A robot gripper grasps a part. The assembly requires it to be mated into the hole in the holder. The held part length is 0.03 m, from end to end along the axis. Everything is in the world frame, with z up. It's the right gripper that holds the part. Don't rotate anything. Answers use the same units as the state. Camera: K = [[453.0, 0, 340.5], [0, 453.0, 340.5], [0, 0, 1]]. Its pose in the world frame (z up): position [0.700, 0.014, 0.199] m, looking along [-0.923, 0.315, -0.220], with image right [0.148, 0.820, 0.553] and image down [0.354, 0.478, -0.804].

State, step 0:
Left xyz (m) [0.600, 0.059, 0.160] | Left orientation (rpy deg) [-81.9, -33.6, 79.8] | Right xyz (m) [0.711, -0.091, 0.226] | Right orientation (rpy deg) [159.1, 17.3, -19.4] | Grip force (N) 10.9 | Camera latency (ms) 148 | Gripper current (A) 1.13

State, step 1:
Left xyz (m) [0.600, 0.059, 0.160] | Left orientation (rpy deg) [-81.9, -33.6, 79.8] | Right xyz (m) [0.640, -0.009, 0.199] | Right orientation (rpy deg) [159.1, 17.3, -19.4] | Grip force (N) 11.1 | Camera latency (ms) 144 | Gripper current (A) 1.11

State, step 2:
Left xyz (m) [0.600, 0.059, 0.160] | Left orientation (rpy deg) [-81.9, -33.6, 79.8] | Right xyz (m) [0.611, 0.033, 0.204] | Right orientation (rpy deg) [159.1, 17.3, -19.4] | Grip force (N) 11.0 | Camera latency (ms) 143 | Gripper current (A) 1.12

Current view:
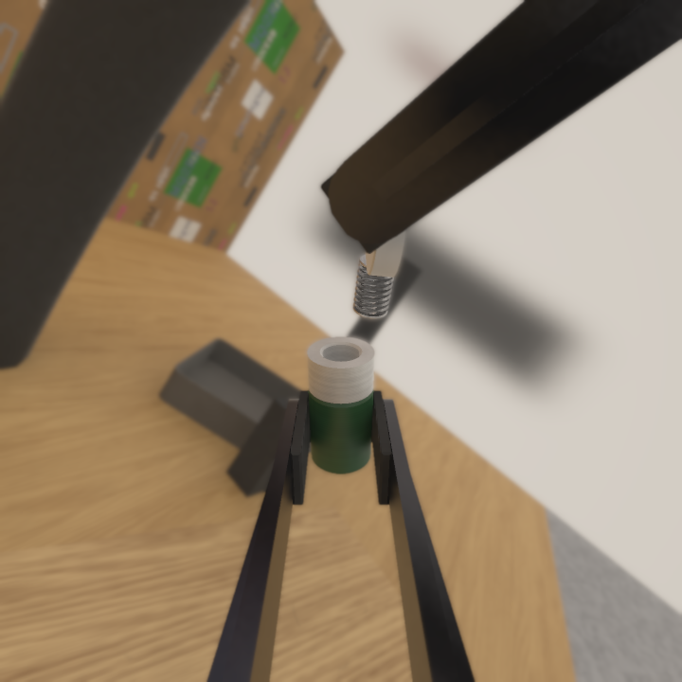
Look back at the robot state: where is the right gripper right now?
[0.611, 0.033, 0.204]
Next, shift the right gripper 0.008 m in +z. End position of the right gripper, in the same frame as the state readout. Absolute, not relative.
[0.611, 0.033, 0.212]
